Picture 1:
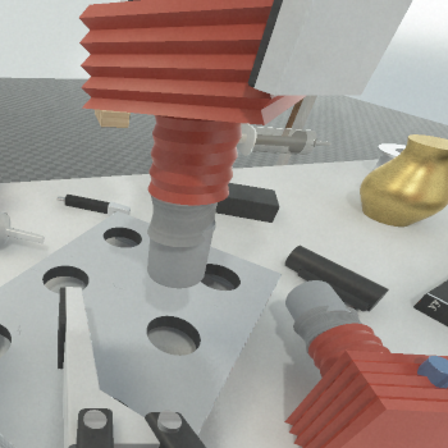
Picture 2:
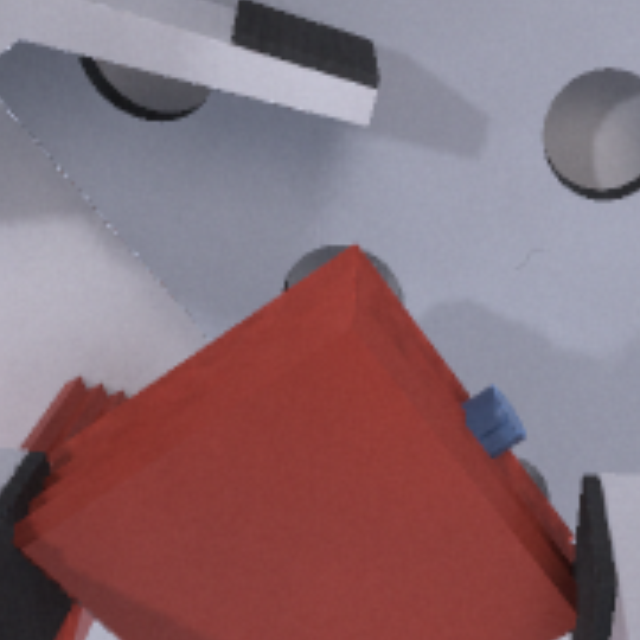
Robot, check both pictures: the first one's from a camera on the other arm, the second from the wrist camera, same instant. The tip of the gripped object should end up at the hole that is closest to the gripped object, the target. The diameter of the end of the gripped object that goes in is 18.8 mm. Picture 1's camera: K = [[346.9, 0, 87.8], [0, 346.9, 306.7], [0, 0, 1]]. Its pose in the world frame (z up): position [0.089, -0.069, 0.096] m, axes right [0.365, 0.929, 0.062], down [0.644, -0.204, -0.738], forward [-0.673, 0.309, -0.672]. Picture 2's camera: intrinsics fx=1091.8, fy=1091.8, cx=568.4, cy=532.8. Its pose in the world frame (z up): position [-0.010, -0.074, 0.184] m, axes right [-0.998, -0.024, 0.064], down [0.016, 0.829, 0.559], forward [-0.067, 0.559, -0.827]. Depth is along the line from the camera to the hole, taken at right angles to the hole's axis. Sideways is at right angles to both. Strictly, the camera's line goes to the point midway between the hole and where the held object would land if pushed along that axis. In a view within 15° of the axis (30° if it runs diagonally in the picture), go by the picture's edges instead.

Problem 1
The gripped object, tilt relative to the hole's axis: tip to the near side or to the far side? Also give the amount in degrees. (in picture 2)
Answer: far side, 5°

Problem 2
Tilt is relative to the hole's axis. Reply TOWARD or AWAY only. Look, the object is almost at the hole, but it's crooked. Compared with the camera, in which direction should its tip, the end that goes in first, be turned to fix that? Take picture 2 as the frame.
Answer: TOWARD

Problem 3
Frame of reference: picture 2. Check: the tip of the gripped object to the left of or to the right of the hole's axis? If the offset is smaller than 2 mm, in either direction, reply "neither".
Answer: neither

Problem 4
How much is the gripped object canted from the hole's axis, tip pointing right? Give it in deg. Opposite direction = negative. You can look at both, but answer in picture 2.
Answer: -4

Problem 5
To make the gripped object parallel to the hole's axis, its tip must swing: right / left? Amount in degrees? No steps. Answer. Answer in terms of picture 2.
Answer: right, 4°

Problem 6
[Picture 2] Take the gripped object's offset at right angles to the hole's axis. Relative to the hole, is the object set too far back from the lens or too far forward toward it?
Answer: Too far forward toward the lens, 6.2 mm.

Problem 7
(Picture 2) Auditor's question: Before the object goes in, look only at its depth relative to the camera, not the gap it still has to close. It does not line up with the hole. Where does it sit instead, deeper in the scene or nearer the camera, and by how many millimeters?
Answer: Nearer the camera, 6.2 mm
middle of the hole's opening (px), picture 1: [173, 334]
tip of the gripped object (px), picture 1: [175, 273]
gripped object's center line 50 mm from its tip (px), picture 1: [200, 103]
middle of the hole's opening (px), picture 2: [344, 303]
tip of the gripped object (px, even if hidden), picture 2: [335, 342]
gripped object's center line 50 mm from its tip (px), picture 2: [326, 497]
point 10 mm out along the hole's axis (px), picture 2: [337, 325]
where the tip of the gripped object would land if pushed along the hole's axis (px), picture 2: [354, 272]
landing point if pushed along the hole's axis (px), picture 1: [157, 333]

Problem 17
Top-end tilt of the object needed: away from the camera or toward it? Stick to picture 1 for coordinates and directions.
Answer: The top end needs tilting 2° toward the camera.

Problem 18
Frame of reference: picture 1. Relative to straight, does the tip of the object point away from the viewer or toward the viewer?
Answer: toward
